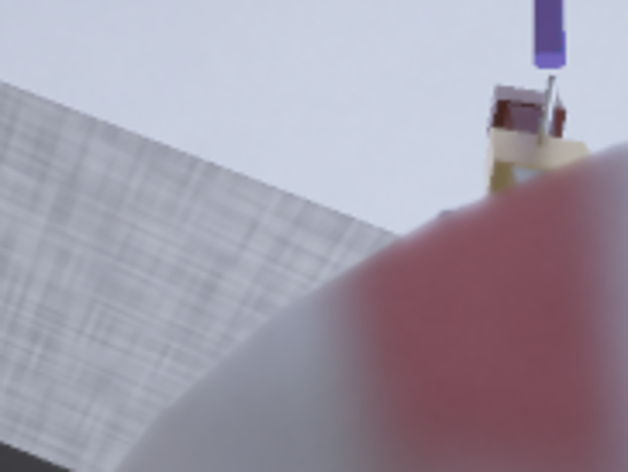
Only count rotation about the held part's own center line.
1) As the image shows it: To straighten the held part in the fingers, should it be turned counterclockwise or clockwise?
Counterclockwise

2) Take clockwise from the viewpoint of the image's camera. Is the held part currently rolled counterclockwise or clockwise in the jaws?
Clockwise

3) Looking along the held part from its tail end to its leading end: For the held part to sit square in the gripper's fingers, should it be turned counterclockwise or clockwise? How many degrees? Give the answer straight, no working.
7° counterclockwise
